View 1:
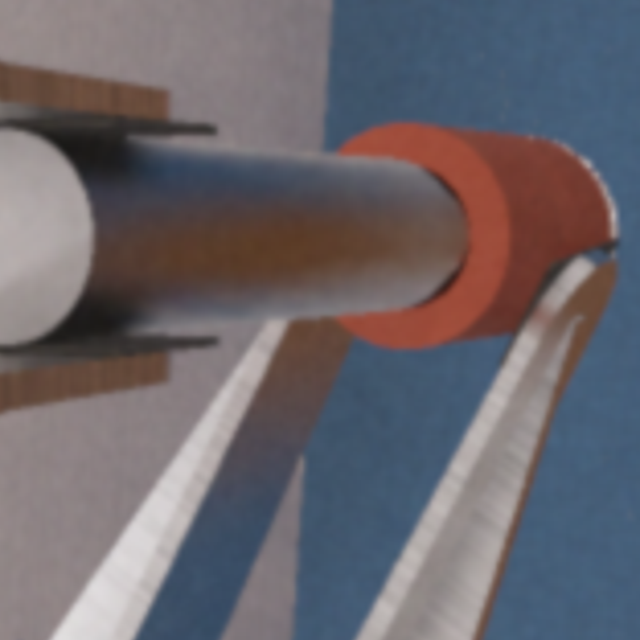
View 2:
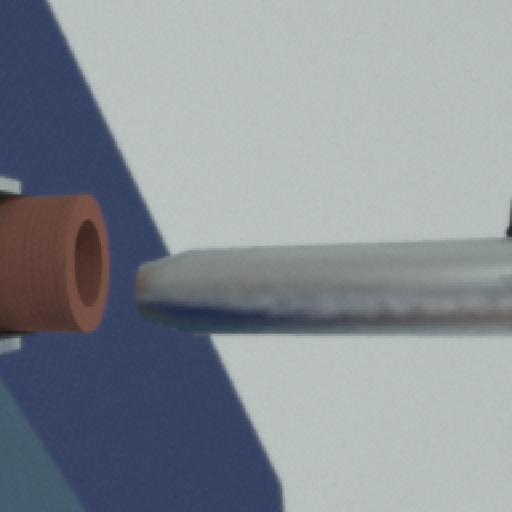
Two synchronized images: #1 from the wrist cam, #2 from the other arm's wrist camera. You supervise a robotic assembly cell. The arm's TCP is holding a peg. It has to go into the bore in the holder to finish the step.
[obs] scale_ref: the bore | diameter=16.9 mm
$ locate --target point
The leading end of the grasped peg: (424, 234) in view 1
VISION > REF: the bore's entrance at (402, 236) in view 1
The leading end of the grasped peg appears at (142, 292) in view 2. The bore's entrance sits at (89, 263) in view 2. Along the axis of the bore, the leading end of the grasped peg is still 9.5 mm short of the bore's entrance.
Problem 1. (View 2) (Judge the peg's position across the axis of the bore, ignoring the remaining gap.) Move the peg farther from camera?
No
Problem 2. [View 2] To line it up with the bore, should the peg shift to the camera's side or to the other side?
the camera's side
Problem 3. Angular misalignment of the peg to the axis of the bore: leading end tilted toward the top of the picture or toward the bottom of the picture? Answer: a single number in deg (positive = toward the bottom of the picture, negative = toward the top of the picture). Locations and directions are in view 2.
1
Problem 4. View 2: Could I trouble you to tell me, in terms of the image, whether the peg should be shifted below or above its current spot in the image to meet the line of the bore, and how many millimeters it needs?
Above, 5.7 mm
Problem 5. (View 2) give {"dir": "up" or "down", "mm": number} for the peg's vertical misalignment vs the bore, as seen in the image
{"dir": "down", "mm": 5.7}
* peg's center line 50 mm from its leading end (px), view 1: (187, 235)
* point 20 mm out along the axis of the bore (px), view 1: (326, 237)
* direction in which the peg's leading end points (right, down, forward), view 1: [0.50, 0.00, 0.87]
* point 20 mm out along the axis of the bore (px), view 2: (194, 261)
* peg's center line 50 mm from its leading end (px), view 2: (438, 288)
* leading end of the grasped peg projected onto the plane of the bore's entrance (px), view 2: (95, 292)
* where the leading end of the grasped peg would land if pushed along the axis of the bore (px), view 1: (457, 233)
